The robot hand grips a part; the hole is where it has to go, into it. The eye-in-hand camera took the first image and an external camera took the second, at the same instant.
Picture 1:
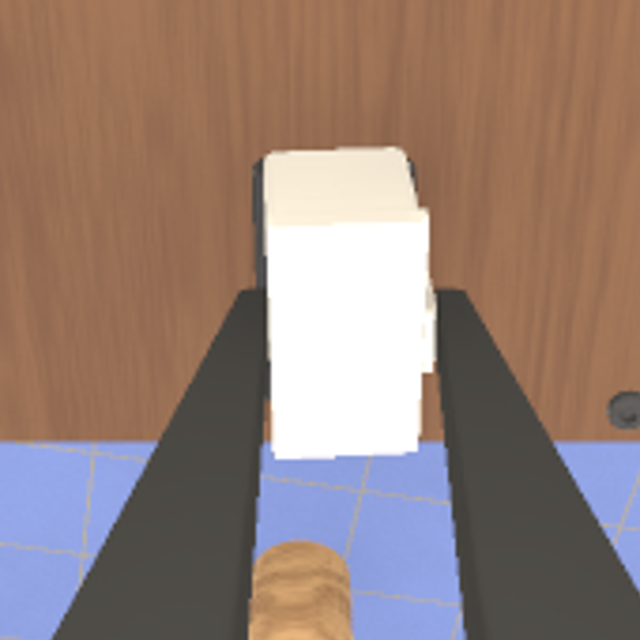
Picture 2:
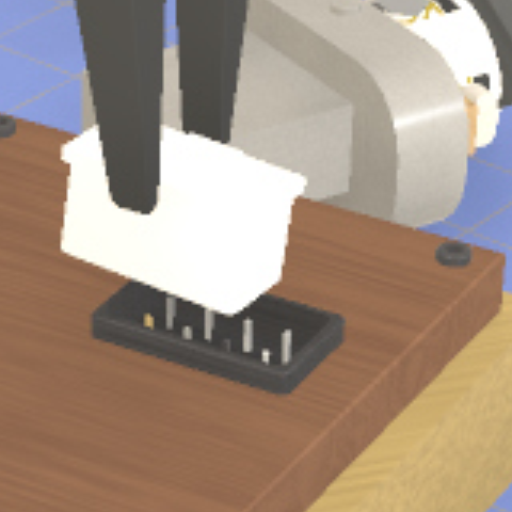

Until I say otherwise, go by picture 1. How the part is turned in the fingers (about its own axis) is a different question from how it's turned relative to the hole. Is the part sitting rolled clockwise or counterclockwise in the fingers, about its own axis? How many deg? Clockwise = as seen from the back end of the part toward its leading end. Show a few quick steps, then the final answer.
Across its leading end, its midline runs from (266, 262) to (402, 256)
Square in the fingers, that would run from (266, 262) to (402, 256)
So it's rolled about 0°
=> 0°
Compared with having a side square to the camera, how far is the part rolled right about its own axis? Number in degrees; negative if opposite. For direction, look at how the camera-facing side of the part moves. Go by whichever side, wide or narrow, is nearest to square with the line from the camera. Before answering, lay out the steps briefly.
Across its leading end, its midline runs from (266, 262) to (402, 256)
Square to the camera, that would run from (267, 269) to (402, 249)
So it's rolled about 7° right
=> +7
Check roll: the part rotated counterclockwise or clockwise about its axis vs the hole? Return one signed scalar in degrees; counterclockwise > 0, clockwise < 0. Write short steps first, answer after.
Across its leading end, its midline runs from (266, 262) to (402, 256)
Matched to the hole, that would run from (266, 262) to (402, 256)
So it's rolled about 0°
=> 0
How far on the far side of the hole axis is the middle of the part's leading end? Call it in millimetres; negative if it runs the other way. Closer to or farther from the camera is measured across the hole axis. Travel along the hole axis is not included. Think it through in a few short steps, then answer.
Picture 1: leading end at (334, 259), hole at (334, 294)
Picture 2: leading end at (170, 265), hole at (217, 314)
Let g be the gap along the axis, d the offset away from picture 1's camera, and s the offset to the right in picture 1
s ≈ 0.0 mm
In picture 1 it looks -3.7 mm out along the axis: 0.51 g + 0.86 d = -3.7
In picture 2 it looks 6.5 mm out along the axis: 0.86 g - 0.24 d + 0.44 s = 6.5
Solving: g = 5.5 mm, d = -7.5 mm
=> -7.5
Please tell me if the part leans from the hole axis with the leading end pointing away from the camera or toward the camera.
Toward
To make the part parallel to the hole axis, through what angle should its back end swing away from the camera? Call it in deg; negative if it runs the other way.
-5
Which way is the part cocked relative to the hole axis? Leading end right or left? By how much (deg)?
Left, 5°
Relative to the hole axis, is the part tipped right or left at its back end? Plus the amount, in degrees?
Right, 5°
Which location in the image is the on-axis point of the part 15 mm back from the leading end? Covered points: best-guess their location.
(347, 345)
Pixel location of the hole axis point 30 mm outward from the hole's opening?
(333, 457)
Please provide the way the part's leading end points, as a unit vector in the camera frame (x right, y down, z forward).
[-0.08, -0.61, 0.79]
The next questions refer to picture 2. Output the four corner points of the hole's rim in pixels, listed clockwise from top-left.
(102, 312), (157, 265), (334, 317), (281, 366)
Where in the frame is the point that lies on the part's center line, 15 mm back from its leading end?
(184, 163)
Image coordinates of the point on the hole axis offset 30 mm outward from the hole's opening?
(223, 112)
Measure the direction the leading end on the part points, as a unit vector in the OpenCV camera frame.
[-0.12, 0.81, 0.57]
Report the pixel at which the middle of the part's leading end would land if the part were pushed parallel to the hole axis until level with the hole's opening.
(169, 300)
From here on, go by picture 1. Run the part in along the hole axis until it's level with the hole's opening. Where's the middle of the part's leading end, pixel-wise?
(334, 235)
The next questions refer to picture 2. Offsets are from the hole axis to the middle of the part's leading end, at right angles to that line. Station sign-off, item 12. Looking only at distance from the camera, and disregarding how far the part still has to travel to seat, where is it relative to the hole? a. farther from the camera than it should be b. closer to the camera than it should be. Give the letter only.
a
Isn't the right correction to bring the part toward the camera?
Yes
